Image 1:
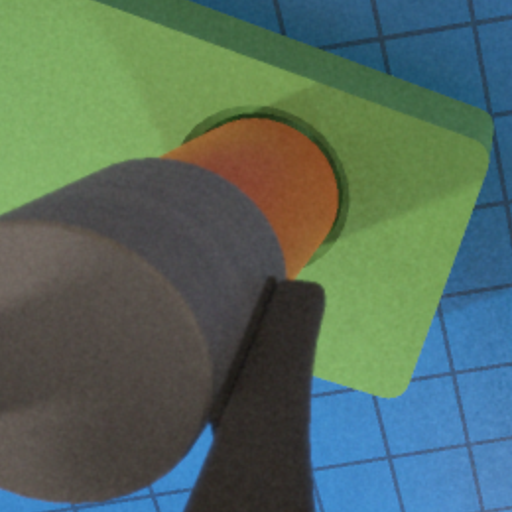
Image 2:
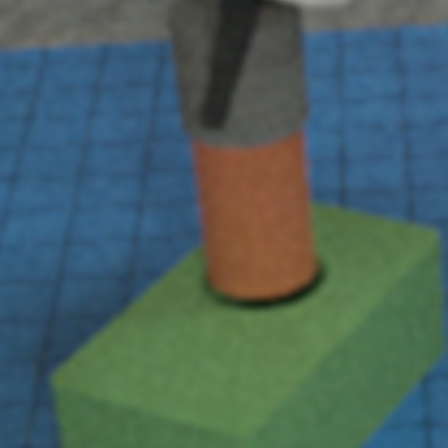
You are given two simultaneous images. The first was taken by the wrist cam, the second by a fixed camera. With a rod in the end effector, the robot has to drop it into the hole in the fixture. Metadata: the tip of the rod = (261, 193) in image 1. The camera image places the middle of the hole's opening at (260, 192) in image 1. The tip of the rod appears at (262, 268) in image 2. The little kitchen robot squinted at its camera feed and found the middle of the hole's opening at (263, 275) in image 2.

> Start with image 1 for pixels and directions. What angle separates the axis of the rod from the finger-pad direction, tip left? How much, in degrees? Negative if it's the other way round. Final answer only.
0
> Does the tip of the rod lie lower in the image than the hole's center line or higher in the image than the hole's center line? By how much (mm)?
higher, 0.3 mm
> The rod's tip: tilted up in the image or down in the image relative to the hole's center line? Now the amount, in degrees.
0°
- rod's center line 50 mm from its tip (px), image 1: (159, 279)
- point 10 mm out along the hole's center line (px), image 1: (245, 206)
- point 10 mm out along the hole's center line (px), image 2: (260, 244)
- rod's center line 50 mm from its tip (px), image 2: (244, 107)
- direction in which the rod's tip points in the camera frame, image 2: [0.04, 0.85, 0.52]
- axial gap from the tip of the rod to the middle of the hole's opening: 1.9 mm
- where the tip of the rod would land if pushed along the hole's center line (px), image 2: (262, 274)
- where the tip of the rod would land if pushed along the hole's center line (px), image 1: (264, 191)
